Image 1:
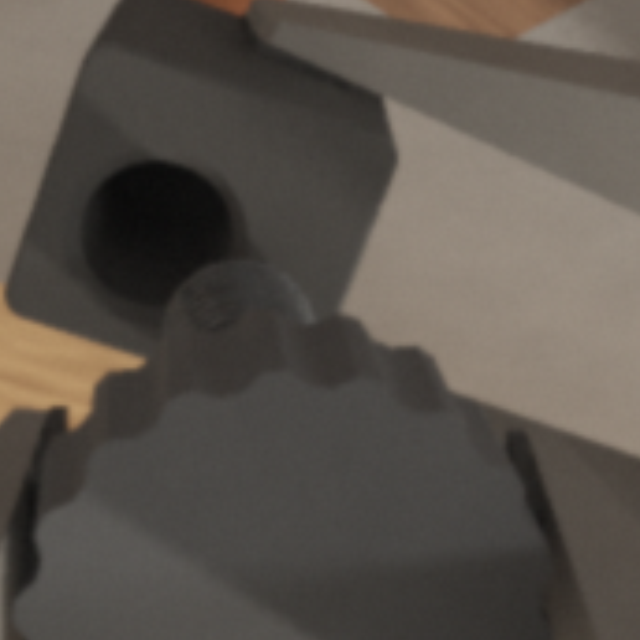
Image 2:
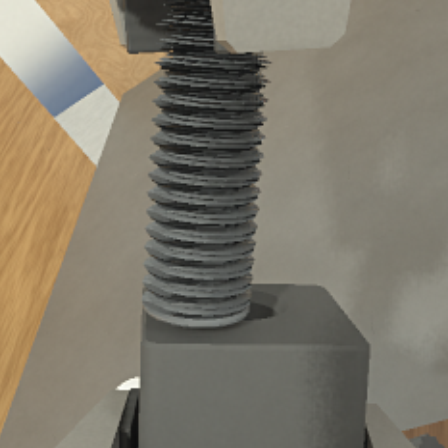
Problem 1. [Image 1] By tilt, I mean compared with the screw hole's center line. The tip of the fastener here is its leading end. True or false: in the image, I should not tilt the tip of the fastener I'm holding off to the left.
True

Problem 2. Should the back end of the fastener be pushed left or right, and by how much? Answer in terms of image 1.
Left, 5.1°

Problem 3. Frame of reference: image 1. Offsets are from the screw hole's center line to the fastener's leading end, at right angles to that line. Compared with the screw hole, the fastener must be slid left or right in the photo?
Left

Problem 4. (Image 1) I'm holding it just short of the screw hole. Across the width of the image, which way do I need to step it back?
To the left.

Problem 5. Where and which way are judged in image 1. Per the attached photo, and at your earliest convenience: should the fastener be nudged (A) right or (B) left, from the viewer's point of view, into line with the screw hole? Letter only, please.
B

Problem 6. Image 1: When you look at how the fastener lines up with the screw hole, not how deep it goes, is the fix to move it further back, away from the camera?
No

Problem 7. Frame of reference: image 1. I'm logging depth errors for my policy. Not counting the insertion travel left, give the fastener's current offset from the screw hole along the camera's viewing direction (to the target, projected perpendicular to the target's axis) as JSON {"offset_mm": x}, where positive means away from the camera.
{"offset_mm": 9.4}
